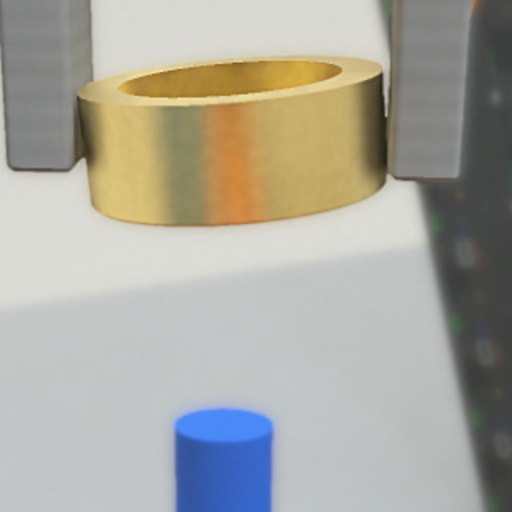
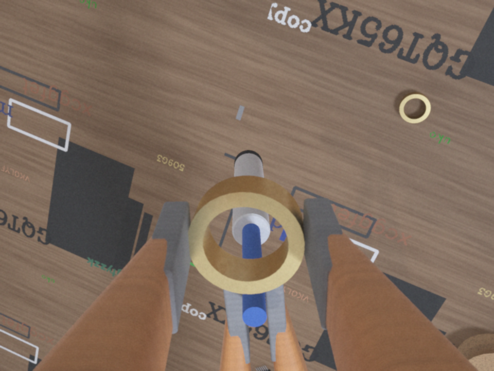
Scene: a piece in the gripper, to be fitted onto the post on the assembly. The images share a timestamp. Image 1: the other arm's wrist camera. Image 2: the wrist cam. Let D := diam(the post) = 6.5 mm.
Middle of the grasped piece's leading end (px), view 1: (239, 192)
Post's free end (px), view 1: (223, 424)
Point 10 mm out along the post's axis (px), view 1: (224, 271)
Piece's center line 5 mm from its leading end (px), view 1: (234, 129)
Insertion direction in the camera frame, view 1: [-0.01, 0.91, 0.42]
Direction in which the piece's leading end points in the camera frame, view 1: [0.08, 0.90, 0.44]
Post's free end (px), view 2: (254, 317)
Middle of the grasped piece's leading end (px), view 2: (248, 225)
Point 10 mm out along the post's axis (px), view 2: (255, 342)
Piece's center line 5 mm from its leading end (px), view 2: (246, 236)
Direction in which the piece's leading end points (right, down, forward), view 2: [0.08, -0.40, 0.91]
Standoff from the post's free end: 9 mm
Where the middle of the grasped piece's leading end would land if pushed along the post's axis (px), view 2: (248, 208)
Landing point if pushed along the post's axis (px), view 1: (238, 294)

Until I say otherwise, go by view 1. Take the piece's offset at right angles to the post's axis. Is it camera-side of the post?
No.

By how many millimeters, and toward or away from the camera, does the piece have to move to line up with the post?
32 mm toward the camera.

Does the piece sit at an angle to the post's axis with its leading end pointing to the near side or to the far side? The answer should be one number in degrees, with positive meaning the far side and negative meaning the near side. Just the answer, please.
1

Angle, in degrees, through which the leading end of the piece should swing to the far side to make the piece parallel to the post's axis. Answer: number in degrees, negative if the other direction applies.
-1

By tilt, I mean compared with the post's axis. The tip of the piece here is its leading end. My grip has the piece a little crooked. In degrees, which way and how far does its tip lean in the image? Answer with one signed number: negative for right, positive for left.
-5°

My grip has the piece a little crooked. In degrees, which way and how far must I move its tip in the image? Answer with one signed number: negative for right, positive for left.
5°

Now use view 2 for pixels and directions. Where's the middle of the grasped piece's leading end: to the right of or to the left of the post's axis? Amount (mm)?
Left, 1 mm

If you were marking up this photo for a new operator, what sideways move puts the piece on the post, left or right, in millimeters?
Right, 1 mm

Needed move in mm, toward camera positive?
-32 mm

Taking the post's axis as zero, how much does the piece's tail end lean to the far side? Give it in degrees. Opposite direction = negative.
1
